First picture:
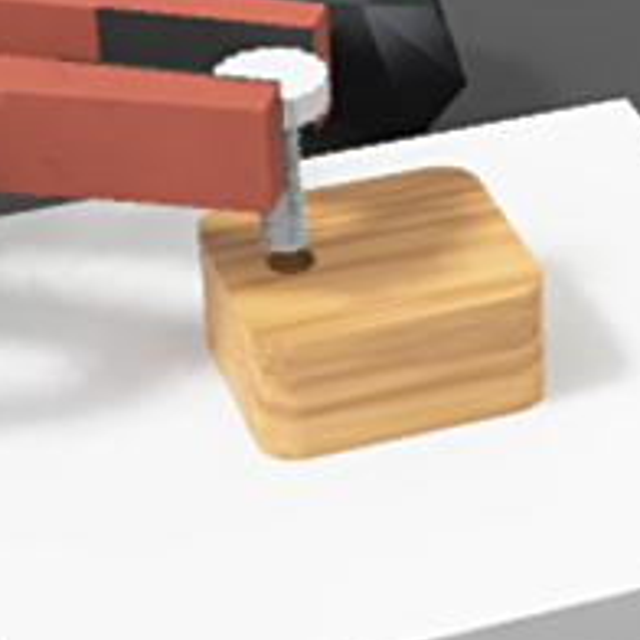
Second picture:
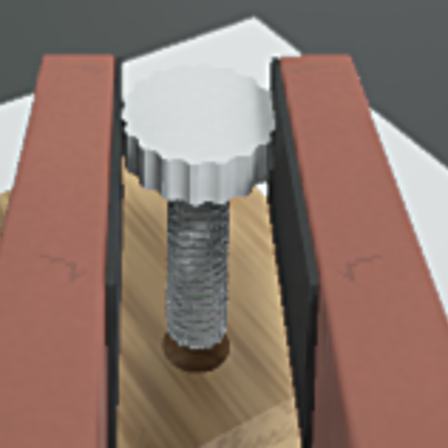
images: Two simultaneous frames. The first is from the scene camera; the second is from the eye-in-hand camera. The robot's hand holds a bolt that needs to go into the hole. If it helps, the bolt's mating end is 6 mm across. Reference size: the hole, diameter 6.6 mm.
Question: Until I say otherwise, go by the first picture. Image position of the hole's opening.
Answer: (290, 260)
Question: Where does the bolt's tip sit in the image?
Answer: (285, 241)
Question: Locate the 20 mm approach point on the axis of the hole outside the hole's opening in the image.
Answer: (281, 126)
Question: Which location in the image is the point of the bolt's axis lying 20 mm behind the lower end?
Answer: (272, 105)
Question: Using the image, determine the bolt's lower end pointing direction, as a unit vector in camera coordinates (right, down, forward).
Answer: [0.03, 0.86, 0.51]
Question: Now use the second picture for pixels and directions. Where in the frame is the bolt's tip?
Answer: (196, 325)
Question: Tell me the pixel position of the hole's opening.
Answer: (196, 345)
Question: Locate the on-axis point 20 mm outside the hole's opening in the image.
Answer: (198, 171)
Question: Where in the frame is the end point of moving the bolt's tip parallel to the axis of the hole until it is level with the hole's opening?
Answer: (196, 350)
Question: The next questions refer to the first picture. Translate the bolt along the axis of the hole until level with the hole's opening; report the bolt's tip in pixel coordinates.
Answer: (286, 260)
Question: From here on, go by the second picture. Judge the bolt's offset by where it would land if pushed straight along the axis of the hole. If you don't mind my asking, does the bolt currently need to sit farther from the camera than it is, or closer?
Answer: farther
